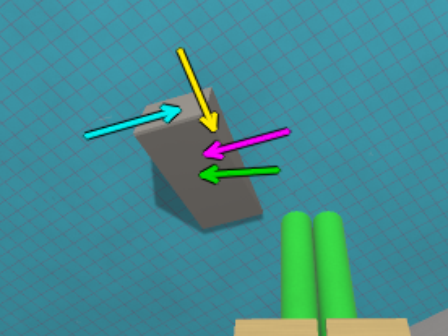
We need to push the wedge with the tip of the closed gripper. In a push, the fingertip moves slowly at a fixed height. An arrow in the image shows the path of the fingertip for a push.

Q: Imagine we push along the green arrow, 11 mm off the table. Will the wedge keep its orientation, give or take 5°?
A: No
